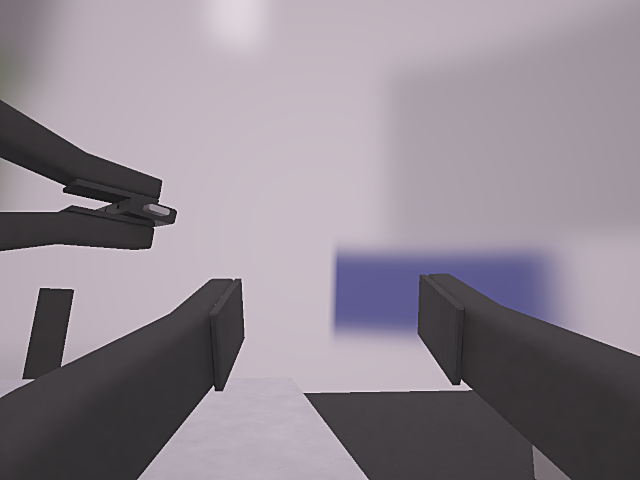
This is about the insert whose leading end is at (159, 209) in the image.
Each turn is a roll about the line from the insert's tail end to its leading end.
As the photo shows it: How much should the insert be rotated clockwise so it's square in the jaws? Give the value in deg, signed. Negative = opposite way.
-4.3
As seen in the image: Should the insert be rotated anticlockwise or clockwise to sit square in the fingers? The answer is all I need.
anticlockwise
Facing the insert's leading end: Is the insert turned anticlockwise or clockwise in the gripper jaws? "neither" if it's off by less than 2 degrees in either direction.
clockwise
